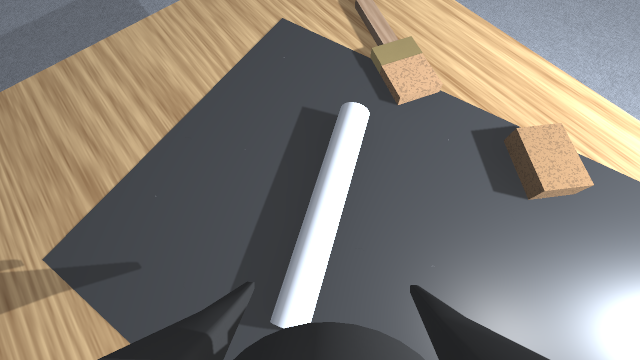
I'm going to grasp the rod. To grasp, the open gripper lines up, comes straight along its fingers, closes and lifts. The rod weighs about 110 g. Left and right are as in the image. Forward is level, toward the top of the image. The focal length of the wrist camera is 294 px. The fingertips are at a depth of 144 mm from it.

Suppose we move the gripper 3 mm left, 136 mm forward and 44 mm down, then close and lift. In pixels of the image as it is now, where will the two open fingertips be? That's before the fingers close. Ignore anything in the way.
(278, 111) and (372, 111)

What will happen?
The fingers miss it, and close on air.
